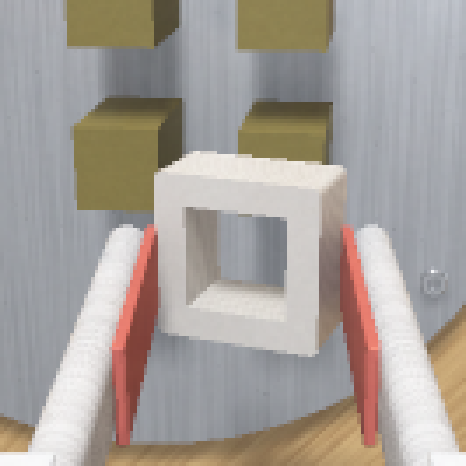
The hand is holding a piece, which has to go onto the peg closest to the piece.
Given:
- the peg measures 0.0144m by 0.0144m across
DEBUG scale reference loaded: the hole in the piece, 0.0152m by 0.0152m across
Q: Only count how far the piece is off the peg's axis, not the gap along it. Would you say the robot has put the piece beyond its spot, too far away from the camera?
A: Yes
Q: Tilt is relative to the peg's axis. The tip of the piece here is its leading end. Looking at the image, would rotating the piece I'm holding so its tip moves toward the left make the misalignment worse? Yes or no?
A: No
